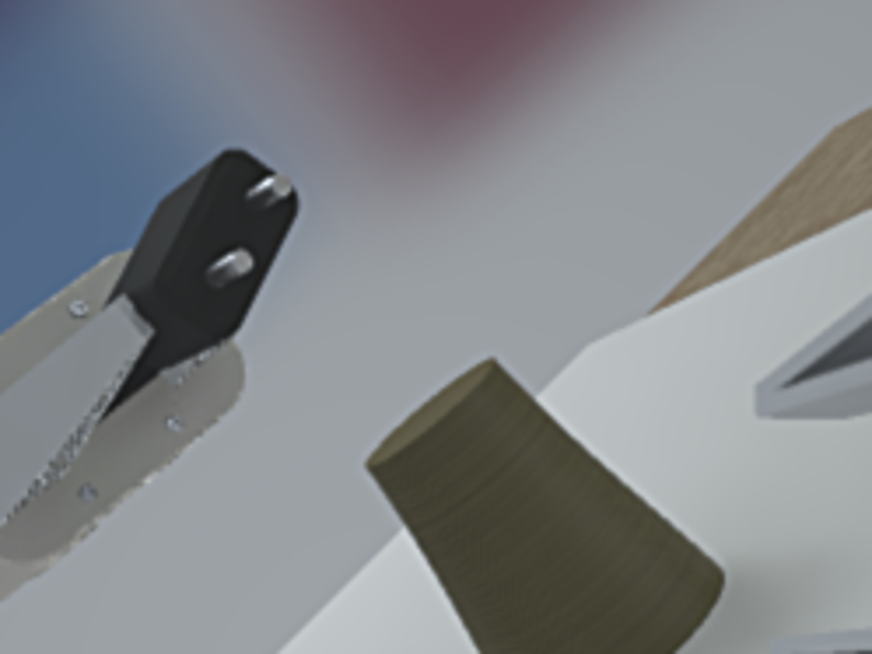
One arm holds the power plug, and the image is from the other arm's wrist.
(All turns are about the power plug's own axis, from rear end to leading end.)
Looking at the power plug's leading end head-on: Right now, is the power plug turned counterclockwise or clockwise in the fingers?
Counterclockwise
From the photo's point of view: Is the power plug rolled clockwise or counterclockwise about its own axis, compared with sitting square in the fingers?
Counterclockwise
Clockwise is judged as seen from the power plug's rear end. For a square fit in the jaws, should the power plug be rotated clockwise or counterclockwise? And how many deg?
Counterclockwise, 23°
